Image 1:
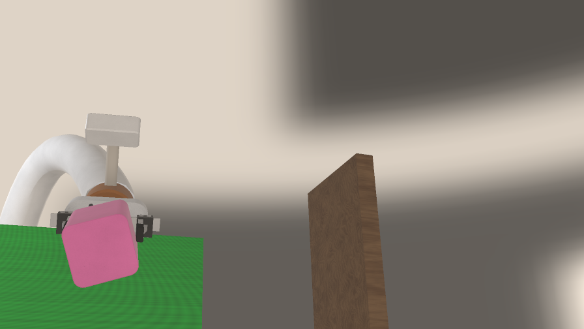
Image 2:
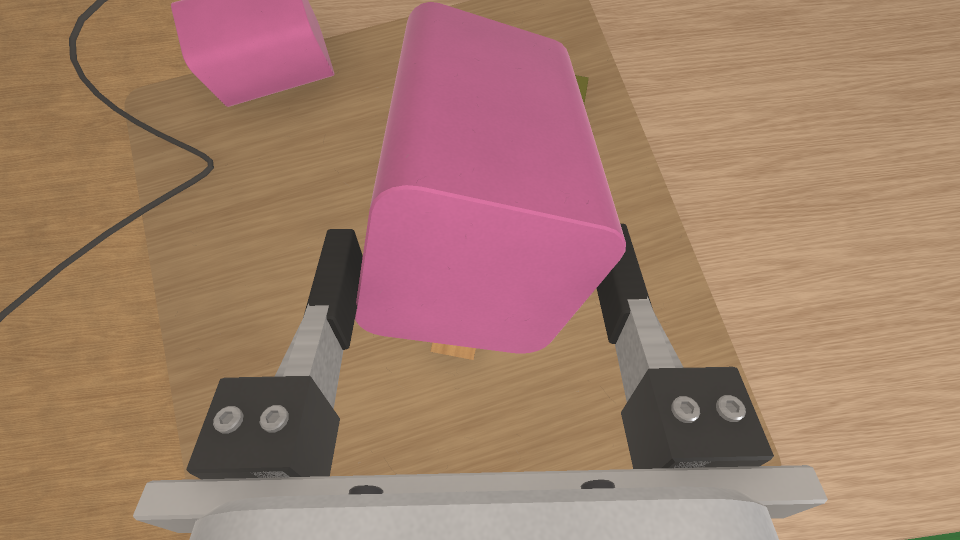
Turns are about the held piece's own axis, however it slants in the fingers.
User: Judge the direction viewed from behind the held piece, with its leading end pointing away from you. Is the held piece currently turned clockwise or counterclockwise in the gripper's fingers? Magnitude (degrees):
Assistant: clockwise, 17 deg
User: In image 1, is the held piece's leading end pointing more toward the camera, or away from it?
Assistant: toward
